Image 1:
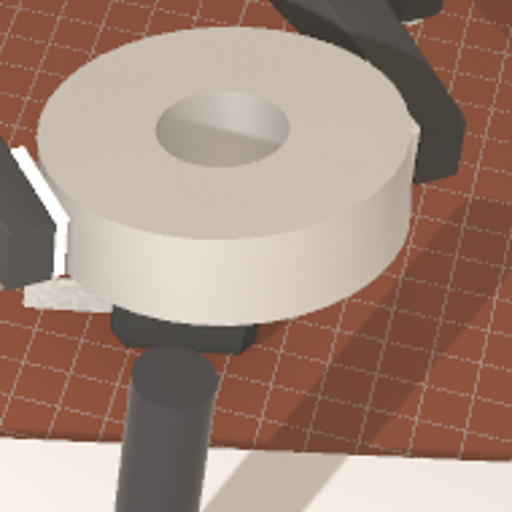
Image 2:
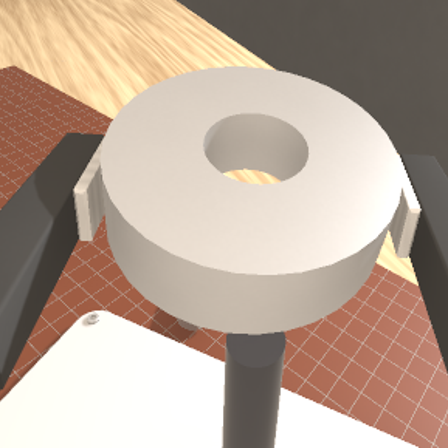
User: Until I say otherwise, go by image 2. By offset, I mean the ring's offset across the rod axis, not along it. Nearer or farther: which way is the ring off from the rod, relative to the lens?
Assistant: Farther
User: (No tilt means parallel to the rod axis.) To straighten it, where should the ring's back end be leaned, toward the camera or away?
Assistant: It should be leaned away from the camera.
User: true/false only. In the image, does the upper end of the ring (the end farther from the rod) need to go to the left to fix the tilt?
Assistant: true
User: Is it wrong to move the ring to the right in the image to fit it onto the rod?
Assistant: No
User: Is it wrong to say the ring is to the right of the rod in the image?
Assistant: Yes
